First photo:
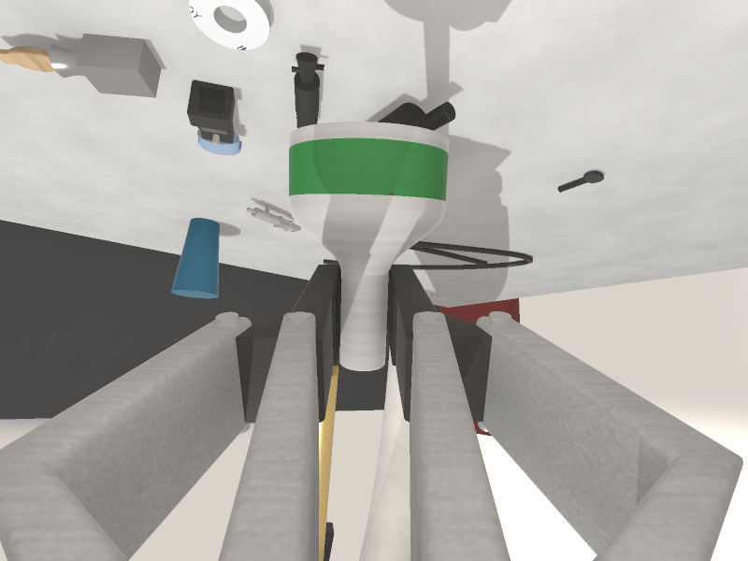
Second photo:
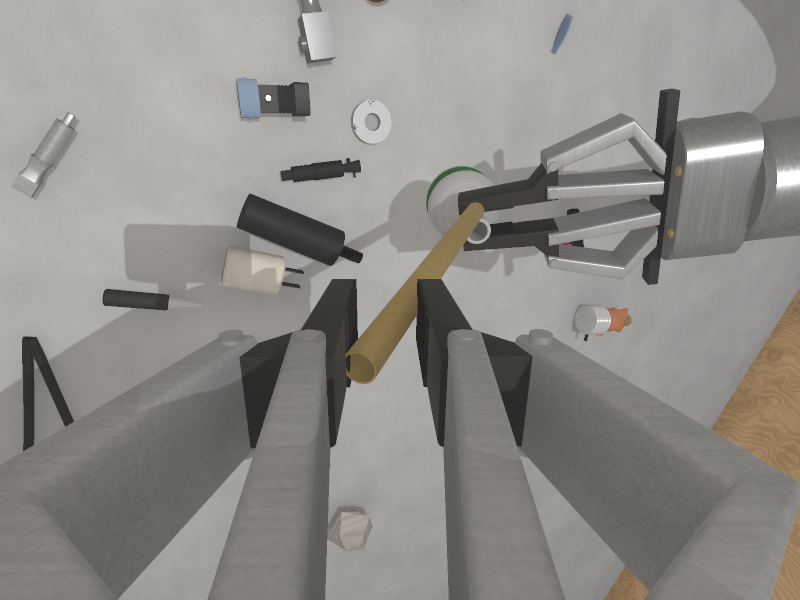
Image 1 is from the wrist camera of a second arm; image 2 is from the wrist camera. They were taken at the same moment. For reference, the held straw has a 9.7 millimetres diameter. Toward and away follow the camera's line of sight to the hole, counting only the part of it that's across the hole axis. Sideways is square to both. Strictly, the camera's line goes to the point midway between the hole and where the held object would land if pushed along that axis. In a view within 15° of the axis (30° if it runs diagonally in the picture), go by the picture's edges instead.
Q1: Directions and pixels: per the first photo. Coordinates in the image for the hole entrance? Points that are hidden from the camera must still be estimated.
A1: (362, 363)
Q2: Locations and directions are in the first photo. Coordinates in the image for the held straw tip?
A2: (324, 369)
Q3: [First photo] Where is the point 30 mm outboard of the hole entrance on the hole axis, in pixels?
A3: (359, 445)
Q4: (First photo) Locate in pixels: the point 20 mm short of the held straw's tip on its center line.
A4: (321, 411)
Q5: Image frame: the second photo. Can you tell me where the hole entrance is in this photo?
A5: (477, 231)
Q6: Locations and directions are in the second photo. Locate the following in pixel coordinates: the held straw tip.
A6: (475, 210)
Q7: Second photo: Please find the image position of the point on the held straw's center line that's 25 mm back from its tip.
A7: (466, 223)
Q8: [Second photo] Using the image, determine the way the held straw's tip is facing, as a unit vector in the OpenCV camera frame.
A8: [0.34, -0.43, 0.83]
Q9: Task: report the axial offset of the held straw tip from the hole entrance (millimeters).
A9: 2.6
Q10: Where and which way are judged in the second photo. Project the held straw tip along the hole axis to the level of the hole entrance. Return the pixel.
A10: (474, 209)
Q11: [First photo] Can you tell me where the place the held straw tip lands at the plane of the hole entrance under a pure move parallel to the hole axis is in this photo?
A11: (324, 362)
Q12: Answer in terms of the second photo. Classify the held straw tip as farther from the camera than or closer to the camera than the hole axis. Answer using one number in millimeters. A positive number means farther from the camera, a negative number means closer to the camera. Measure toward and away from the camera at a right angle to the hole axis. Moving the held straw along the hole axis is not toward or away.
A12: -12.0
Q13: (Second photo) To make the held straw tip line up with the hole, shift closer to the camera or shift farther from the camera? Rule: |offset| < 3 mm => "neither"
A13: farther
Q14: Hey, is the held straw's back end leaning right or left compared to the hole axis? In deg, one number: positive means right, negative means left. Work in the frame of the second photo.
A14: -17
